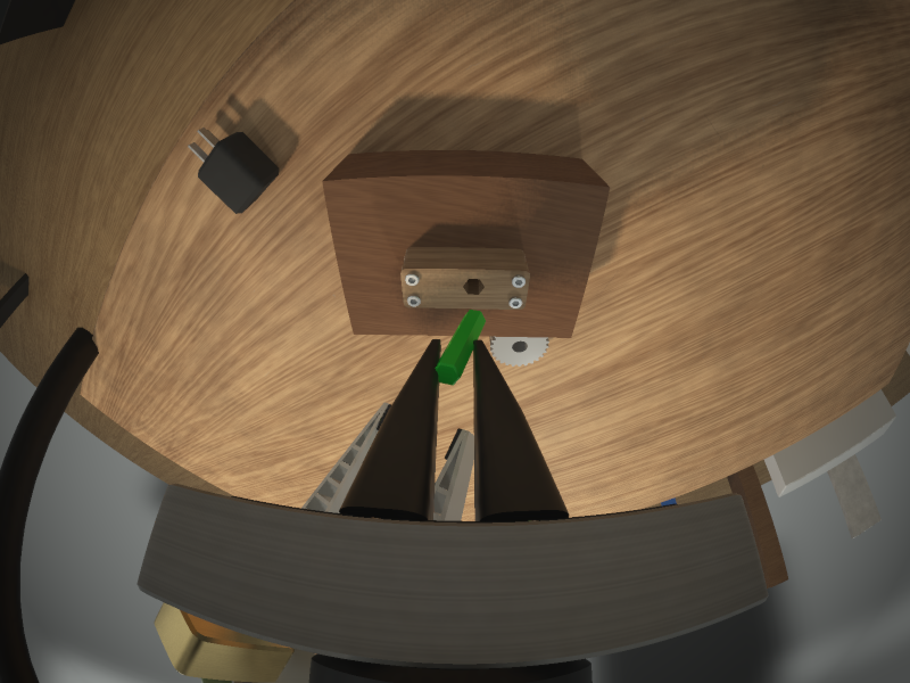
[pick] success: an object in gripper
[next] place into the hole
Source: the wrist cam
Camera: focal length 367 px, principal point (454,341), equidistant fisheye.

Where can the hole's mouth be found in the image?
(473,286)

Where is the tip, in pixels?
(475,318)

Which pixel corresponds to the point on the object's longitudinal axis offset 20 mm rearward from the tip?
(463,340)

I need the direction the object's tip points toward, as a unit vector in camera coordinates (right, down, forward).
[0.27, -0.49, 0.83]

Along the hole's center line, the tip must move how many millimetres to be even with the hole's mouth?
21.9 mm

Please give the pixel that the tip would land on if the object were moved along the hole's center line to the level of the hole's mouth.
(473,289)

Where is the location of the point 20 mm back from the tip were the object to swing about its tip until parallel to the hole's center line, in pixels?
(476,351)

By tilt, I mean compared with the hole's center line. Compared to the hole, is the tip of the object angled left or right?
Right.

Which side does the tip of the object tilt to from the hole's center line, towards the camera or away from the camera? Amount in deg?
14.4° away

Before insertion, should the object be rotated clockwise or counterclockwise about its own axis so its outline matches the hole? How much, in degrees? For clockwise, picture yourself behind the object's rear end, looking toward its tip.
0.0°
